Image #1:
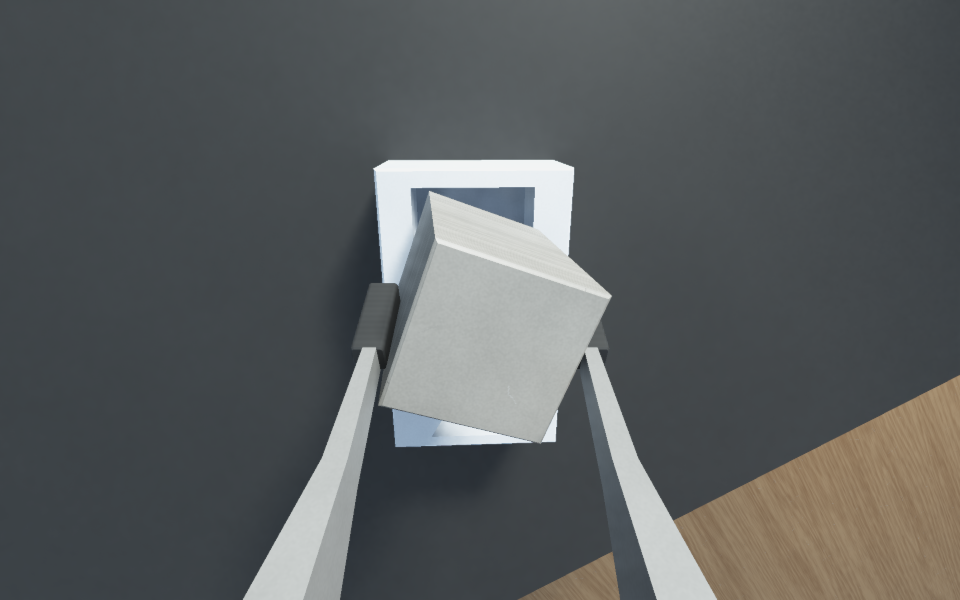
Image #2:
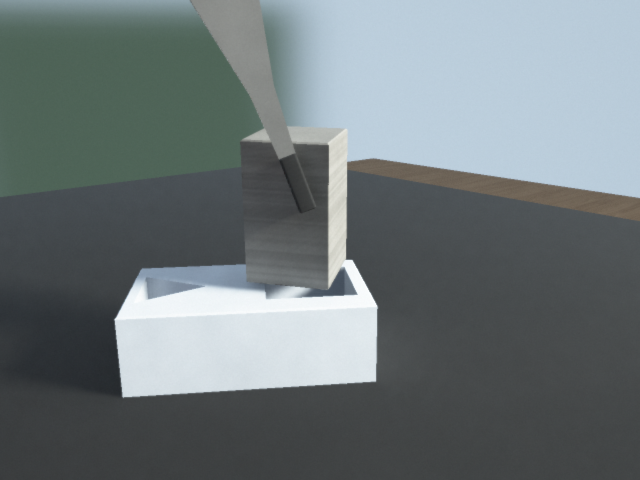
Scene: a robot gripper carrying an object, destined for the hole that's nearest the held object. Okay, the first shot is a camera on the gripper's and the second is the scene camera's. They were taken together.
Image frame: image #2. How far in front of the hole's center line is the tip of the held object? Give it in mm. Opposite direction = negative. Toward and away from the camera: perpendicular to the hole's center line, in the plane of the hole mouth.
-3.1
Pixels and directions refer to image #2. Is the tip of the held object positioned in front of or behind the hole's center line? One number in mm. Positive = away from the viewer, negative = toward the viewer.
+3.1
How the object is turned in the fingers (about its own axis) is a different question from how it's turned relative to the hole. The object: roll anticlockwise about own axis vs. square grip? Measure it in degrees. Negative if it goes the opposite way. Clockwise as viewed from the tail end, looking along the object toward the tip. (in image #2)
-20.3
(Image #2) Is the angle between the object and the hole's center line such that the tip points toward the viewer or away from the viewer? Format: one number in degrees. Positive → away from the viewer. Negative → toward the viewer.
+3.9
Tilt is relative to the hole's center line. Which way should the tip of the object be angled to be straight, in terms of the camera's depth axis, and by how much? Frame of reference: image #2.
Toward the camera, 3.9°
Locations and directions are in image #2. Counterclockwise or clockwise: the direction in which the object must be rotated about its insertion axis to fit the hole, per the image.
counterclockwise
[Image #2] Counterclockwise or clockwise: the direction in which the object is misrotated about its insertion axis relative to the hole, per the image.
clockwise
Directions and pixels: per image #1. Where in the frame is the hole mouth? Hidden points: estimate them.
(473, 248)
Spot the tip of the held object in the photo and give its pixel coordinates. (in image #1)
(465, 264)
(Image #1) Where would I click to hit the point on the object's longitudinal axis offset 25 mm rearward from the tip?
(471, 283)
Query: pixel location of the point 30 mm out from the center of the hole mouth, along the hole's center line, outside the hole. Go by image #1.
(476, 269)
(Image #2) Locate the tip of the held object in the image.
(298, 270)
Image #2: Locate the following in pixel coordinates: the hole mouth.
(308, 281)
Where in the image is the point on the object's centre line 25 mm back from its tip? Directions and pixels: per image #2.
(297, 230)
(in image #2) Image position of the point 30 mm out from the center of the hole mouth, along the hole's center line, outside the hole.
(307, 231)
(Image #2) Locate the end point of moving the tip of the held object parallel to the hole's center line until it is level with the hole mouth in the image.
(298, 280)
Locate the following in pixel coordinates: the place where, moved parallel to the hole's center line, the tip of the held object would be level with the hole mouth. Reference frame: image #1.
(465, 260)
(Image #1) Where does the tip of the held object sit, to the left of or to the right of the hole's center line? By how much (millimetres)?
4.1 mm left
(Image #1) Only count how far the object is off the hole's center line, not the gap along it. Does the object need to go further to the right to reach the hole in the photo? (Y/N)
Y
